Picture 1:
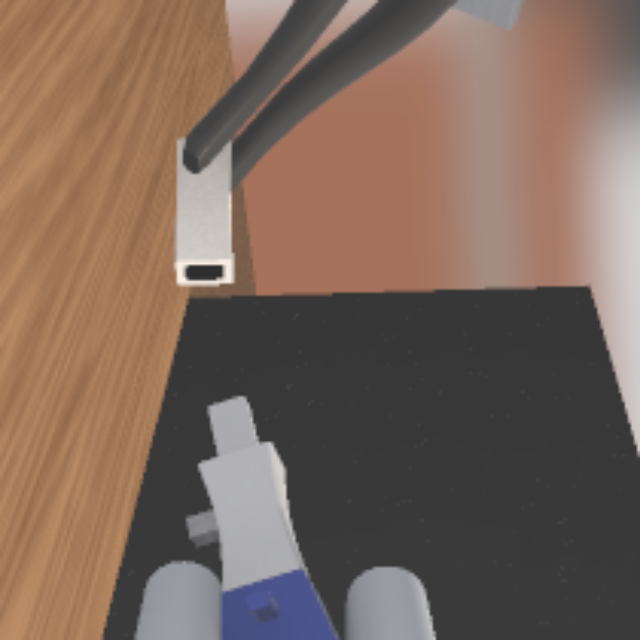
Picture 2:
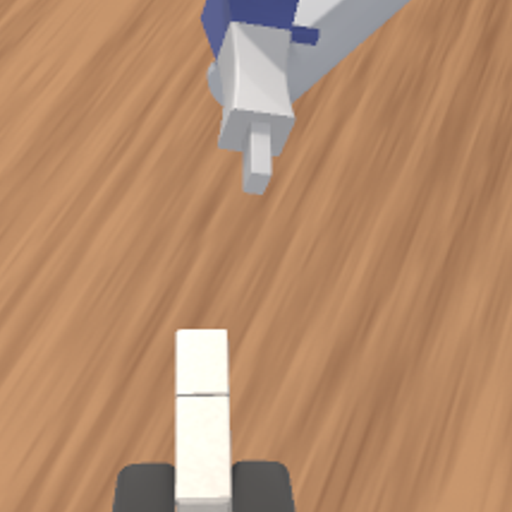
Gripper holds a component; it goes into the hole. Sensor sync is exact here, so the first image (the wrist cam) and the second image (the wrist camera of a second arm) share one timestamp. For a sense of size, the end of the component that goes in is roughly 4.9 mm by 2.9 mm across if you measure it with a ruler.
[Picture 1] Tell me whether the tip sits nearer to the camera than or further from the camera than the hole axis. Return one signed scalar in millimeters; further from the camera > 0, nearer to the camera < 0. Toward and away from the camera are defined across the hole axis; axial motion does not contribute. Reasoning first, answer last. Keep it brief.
Picture 1: tip at (228, 405), hole at (204, 272)
Picture 2: tip at (257, 183), hole at (202, 351)
Let g be the gap along the axis, d the offset away from picture 1's camera, and s the offset to the right in picture 1
s ≈ 3.0 mm
In picture 1 it looks 16.7 mm out along the axis: 0.82 g + 0.57 d - 0.01 s = 16.7
In picture 2 it looks 7.6 mm across the axis (right is positive): -1.0 d - 0.02 s = 7.6
Solving: g = 25.7 mm, d = -7.7 mm
So: -7.7
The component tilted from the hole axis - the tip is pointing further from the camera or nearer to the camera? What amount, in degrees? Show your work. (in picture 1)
If it were straight, the component would be seen about 62° from end-on
It's seen about 62° from end-on
Its rear end leans 62 - 62 = 0°
So: 0°
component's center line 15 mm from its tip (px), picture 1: (253, 516)
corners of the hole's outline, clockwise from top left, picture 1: (184, 266), (223, 264), (224, 278), (186, 280)
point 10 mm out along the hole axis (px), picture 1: (204, 331)
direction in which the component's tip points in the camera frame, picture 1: [-0.22, -0.76, 0.61]
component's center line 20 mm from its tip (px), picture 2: (254, 68)
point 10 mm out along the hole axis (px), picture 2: (201, 289)
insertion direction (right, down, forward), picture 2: [0.04, 0.71, -0.70]
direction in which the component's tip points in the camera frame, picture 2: [0.02, 0.82, -0.57]
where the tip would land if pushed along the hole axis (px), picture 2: (265, 333)
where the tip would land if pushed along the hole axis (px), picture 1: (225, 240)
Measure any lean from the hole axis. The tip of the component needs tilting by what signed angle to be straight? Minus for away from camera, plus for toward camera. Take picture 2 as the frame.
+10°
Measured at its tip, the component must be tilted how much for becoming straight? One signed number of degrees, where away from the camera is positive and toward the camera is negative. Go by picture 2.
-10°
